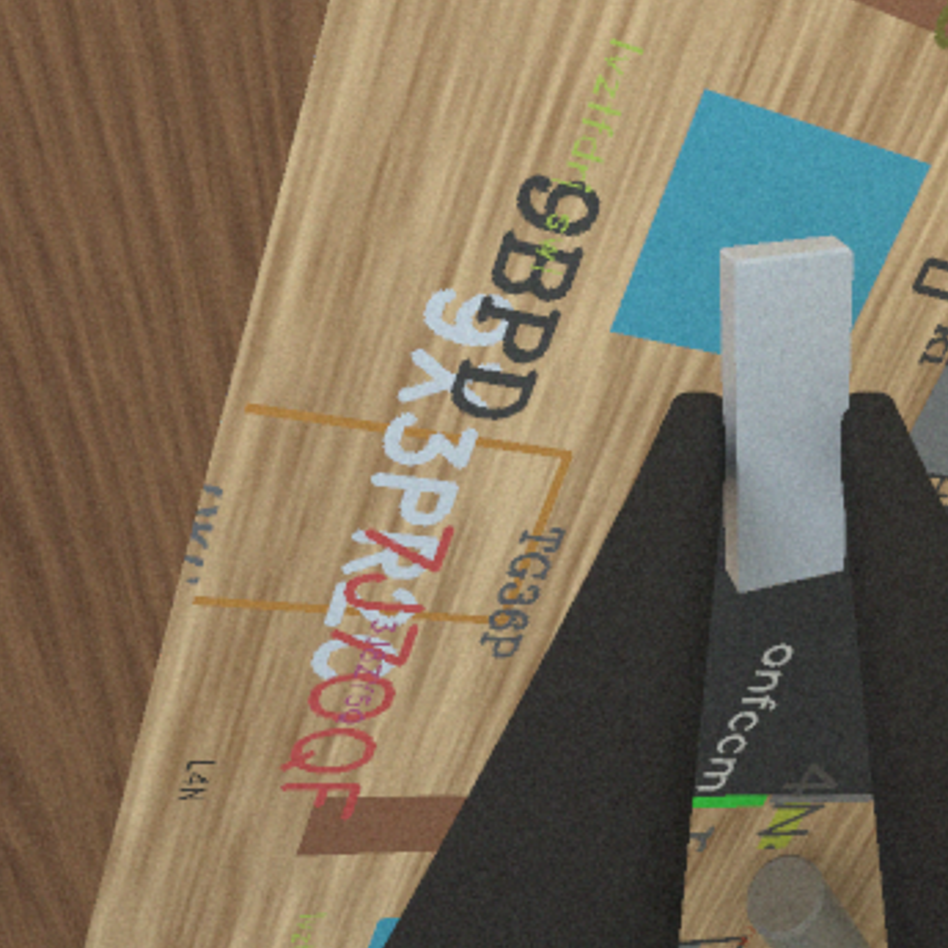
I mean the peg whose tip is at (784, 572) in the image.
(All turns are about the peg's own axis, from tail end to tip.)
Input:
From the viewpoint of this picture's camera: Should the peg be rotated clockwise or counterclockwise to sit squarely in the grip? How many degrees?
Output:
clockwise, 20°
